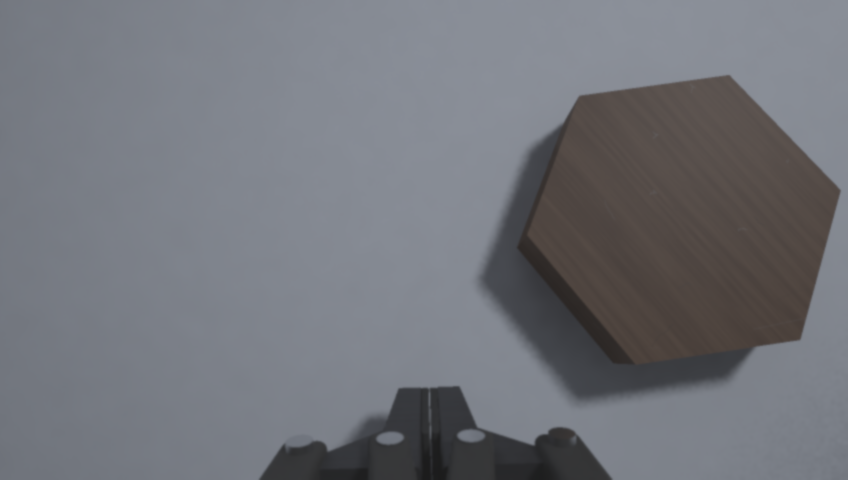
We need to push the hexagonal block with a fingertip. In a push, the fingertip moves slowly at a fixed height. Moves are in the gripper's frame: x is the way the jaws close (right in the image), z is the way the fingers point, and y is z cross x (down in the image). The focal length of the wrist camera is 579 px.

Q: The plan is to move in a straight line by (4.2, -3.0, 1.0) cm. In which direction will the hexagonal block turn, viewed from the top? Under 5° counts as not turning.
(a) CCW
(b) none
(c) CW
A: b

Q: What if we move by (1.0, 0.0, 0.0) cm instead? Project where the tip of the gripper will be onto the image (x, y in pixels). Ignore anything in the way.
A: (476, 421)

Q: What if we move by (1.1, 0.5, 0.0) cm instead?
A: (481, 442)

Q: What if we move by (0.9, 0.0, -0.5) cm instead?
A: (471, 431)
